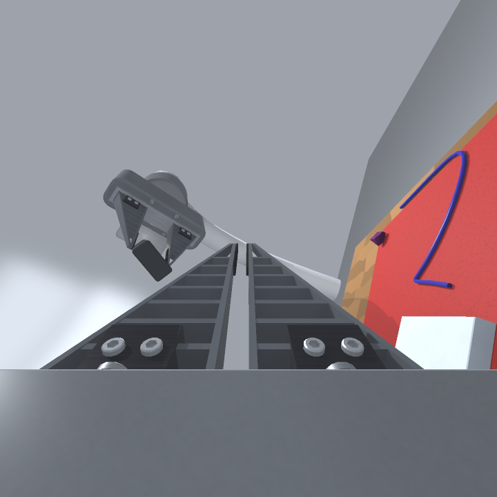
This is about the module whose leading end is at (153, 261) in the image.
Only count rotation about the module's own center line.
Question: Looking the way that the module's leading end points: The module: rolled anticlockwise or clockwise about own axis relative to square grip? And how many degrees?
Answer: Anticlockwise, 24°
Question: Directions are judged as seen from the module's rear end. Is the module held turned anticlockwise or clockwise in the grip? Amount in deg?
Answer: Anticlockwise, 24°
